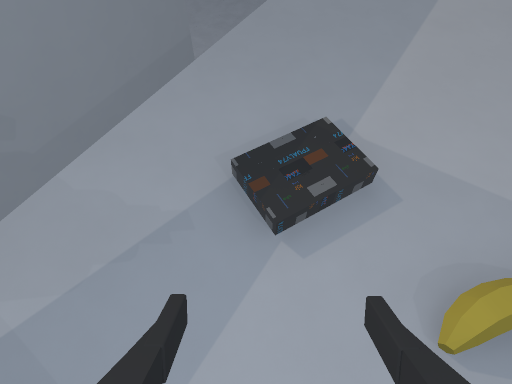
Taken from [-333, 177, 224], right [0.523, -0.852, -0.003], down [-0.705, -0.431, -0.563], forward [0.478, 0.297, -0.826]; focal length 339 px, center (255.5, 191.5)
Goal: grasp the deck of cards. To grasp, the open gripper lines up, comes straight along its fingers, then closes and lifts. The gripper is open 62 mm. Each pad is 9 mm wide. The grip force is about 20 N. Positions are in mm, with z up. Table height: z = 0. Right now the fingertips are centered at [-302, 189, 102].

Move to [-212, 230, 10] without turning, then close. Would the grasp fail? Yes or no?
Yes

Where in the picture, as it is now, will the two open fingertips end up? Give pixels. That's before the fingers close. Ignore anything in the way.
[239, 208] and [323, 209]

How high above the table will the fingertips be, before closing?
10 mm
